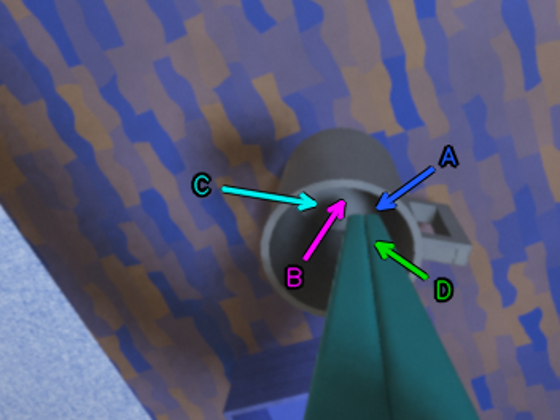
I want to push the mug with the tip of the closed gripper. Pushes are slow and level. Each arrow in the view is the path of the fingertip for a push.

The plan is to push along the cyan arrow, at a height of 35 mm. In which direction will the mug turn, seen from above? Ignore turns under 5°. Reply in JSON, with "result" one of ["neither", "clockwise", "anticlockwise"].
{"result": "neither"}

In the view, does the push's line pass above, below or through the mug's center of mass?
Through it

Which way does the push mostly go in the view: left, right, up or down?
right

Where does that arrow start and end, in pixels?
From (223, 189) to (313, 203)
